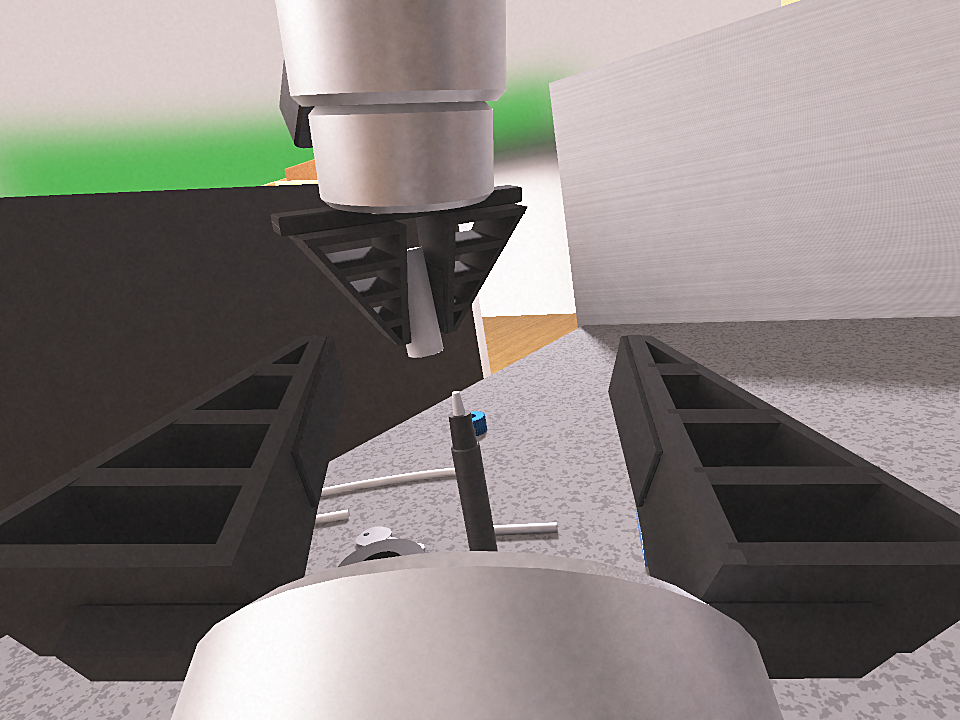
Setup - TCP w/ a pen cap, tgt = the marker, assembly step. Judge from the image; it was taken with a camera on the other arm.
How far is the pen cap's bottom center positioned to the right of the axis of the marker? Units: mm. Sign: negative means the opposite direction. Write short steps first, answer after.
Bottom at (426, 352), marker at (455, 392)
Gap along the axis ≈ 15.5 mm
Pushed straight on, it lands at (433, 389)
Its miss has a component of 21.8 px to the left
Scale that way ≈ 2.52 px/mm
Offset = 21.8 / 2.52 = 8.7 mm
Answer: -8.7
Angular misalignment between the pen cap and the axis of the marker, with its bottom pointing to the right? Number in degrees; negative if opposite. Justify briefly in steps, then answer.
Bottom at (426, 352)
30 mm back along its center line: (409, 278)
If it were straight, that would be at (412, 278)
The difference has a component of 2.3 px to the left
At about 2.6 px/mm, that's 2.3 / 2.6 = 0.9 mm
Its back end leans asin(0.9 / 30) = 2° that way, so its bottom points to the right
Answer: 2
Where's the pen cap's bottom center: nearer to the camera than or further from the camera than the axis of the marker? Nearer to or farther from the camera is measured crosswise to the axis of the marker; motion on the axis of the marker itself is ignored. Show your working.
Bottom at (426, 352), marker at (455, 392)
Gap along the axis ≈ 15.5 mm
Pushed straight on, it lands at (433, 389)
Its miss has a component of 7.2 px further from the camera
Scale that way ≈ 0.7 px/mm
Offset = 7.2 / 0.7 = 10.3 mm
Answer: further
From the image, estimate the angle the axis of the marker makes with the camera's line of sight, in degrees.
73
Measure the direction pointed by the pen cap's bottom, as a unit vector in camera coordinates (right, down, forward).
[0.19, 0.95, 0.25]
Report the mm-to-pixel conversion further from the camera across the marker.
0.7
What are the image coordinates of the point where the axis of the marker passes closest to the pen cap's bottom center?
(448, 354)
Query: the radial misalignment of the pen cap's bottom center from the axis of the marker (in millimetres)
13.4
